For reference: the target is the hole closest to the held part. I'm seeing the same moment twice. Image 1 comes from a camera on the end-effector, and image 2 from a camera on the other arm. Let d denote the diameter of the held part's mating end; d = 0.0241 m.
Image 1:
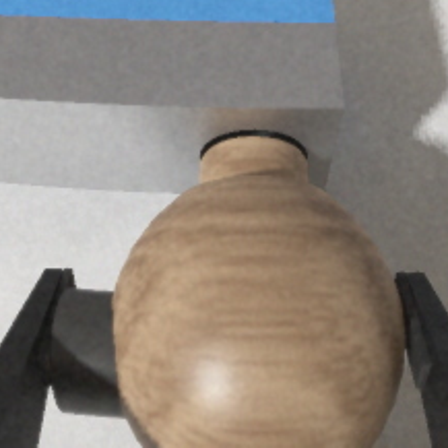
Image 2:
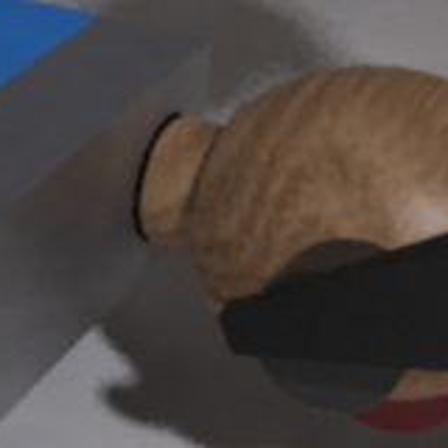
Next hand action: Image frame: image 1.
It's lined up and straight, so push it straight in.
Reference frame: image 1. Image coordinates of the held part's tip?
[253, 162]
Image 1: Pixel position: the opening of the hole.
[253, 158]
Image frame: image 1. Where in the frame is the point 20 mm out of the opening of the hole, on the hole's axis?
[254, 238]
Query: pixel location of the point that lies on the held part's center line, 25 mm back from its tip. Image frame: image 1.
[254, 265]
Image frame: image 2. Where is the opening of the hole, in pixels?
[161, 177]
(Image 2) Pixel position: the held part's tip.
[167, 178]
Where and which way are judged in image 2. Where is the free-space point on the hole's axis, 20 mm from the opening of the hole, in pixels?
[260, 203]
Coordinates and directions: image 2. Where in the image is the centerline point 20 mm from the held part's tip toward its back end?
[266, 205]
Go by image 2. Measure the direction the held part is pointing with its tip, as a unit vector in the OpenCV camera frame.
[-0.87, -0.31, 0.37]
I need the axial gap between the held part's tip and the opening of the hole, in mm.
1.3
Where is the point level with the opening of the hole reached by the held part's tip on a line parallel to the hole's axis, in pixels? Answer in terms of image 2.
[161, 177]
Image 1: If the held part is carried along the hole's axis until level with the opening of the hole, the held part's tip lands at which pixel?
[253, 158]
